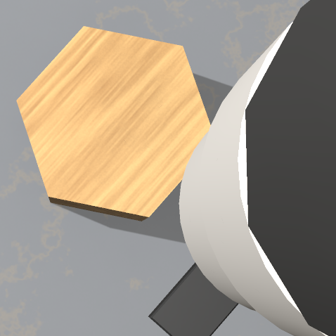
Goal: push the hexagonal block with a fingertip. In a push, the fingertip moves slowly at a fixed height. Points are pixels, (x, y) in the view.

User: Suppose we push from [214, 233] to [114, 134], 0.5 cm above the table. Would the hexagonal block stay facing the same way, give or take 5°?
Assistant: Yes
